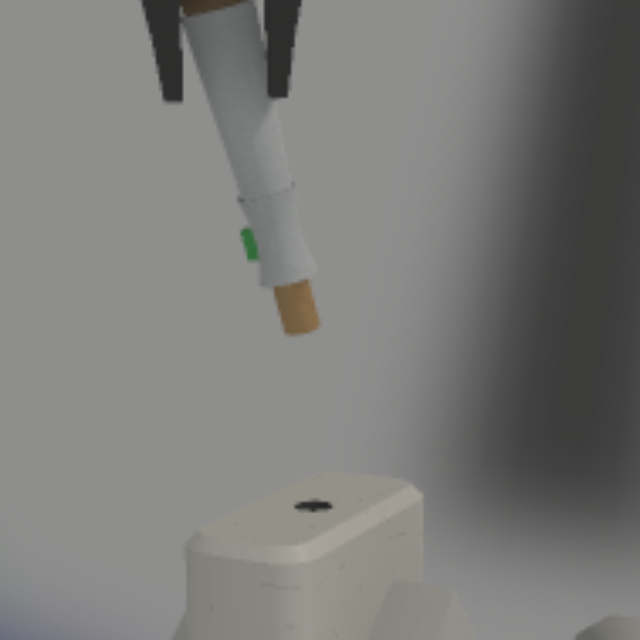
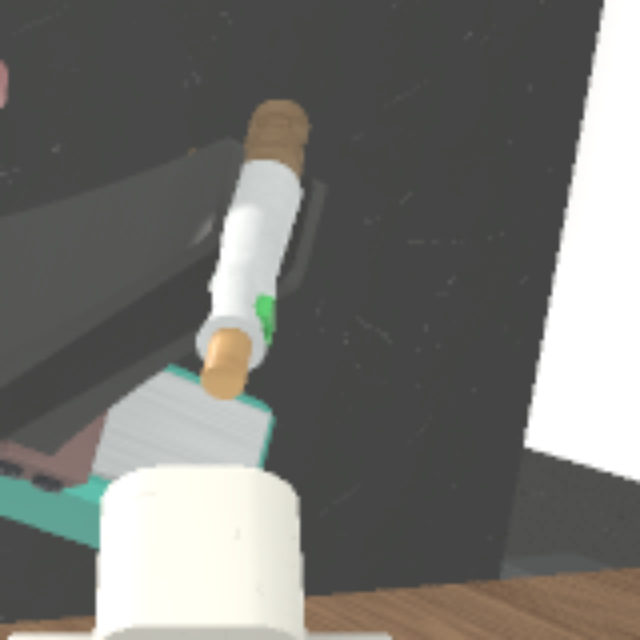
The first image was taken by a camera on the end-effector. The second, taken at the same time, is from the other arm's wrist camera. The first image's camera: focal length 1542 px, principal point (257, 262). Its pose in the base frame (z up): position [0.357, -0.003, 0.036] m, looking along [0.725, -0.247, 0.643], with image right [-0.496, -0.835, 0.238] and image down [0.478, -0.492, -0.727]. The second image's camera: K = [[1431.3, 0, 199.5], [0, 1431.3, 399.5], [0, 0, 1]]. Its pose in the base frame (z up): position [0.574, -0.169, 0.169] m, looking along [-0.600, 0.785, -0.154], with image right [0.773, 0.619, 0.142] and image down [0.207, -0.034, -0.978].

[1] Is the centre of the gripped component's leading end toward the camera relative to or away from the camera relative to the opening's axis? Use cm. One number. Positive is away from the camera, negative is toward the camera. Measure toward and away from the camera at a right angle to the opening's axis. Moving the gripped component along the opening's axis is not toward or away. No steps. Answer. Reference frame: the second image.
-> -0.29
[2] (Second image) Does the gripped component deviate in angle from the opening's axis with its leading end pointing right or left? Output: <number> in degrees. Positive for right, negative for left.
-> -8
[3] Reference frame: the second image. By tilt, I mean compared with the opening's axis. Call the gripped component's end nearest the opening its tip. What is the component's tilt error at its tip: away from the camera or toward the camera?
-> The tip is off by 13° toward the camera.
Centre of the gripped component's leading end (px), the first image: (302, 329)
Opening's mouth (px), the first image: (313, 506)
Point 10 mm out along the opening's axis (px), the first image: (312, 422)
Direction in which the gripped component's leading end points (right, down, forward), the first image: [0.25, 0.94, 0.22]
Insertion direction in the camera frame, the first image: [0.02, 0.99, 0.11]
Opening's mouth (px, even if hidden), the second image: (194, 574)
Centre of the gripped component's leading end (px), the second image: (222, 383)
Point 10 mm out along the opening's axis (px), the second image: (195, 486)
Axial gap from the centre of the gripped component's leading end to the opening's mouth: 2.05 cm
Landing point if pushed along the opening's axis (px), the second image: (224, 556)
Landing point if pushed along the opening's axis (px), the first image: (305, 497)
